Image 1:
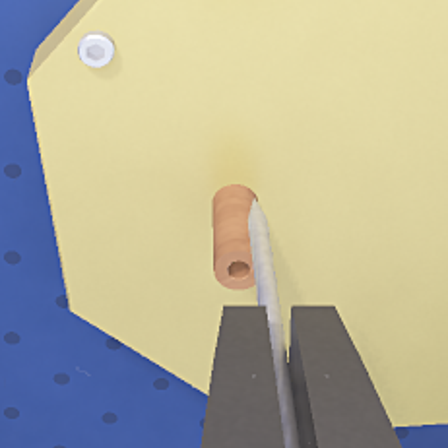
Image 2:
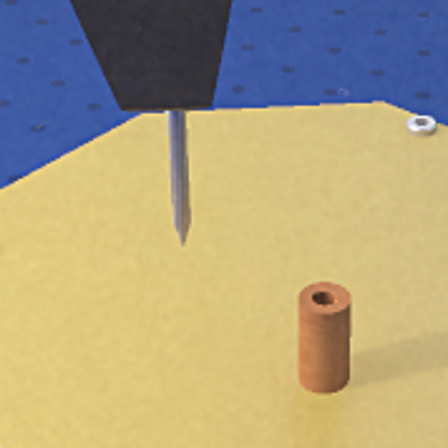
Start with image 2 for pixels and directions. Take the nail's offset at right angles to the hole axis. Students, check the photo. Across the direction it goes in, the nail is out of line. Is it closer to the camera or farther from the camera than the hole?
Farther

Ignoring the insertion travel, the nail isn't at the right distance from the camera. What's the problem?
It's too far from the camera.

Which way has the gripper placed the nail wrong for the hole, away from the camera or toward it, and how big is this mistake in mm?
Away from the camera, 2 mm.

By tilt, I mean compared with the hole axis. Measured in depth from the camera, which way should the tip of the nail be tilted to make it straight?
Away from the camera

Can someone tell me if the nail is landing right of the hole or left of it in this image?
It's landing left of it.

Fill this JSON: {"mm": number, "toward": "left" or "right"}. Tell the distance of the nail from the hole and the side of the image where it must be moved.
{"mm": 19, "toward": "right"}

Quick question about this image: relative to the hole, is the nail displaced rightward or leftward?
It's displaced leftward.
